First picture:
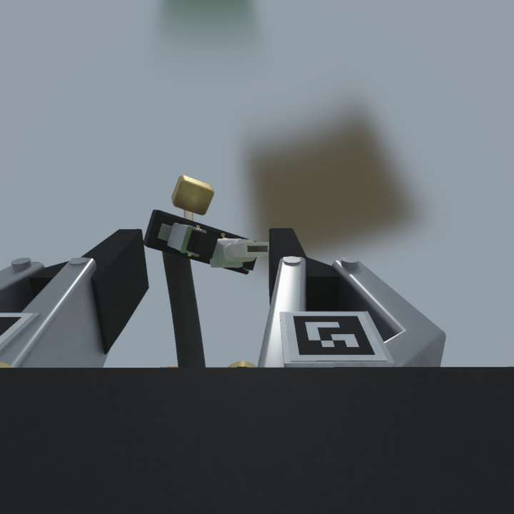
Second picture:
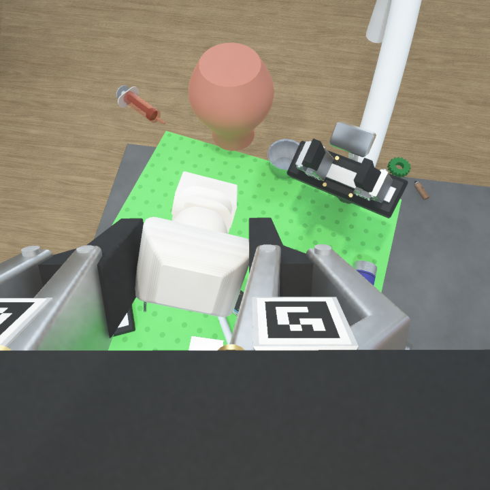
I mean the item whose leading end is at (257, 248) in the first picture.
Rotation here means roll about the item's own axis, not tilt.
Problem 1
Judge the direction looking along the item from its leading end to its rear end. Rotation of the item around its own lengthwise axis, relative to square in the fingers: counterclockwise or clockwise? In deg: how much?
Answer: counterclockwise, 16°
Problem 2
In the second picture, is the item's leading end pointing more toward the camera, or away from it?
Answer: away
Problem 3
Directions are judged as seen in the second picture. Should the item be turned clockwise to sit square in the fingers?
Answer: no
